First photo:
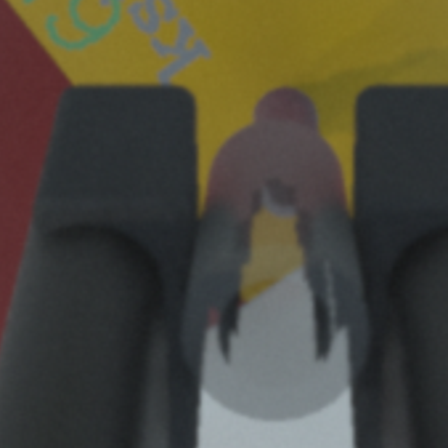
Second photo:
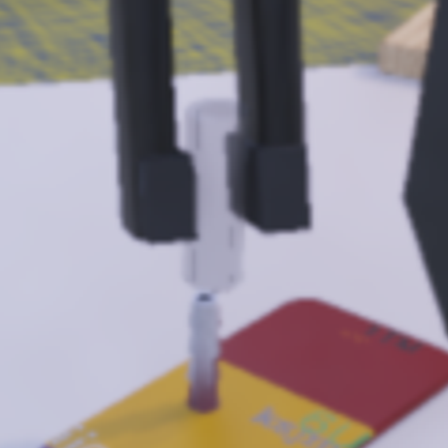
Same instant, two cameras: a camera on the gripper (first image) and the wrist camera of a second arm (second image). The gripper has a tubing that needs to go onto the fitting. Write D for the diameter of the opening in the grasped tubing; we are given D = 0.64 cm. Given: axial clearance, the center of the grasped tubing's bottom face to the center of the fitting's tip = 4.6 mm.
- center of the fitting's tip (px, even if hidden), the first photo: [286, 189]
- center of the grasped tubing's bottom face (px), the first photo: [275, 185]
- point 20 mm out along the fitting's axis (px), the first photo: [289, 280]
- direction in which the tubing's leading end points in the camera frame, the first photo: [0.00, -0.29, 0.96]
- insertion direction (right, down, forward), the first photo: [0.00, -0.33, 0.95]
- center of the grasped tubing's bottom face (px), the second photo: [212, 278]
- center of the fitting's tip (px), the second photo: [204, 297]
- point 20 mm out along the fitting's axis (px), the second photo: [206, 193]
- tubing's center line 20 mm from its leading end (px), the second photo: [215, 174]
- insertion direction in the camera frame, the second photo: [0.03, 0.93, 0.36]
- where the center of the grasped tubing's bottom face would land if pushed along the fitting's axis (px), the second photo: [212, 302]
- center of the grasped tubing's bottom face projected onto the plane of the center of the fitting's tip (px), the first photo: [275, 168]
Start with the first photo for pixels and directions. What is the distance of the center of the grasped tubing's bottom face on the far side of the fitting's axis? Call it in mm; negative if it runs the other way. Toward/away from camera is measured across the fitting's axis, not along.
-2
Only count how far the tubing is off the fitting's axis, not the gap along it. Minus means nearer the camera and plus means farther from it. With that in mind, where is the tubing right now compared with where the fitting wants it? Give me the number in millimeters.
-2 mm
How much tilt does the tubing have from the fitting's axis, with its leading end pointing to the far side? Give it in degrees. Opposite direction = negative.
2
